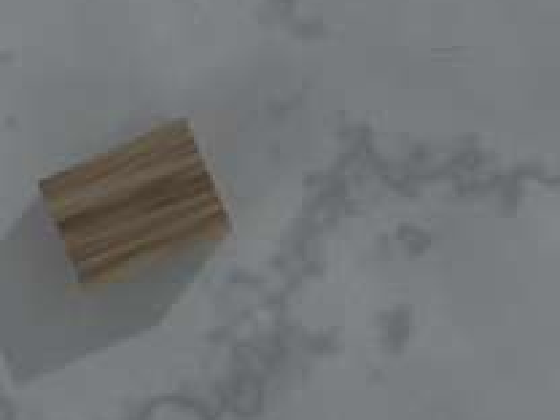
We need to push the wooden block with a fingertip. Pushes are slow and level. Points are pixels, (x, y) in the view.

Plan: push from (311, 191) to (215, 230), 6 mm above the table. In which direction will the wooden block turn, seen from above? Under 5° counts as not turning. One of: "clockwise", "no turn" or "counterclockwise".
clockwise
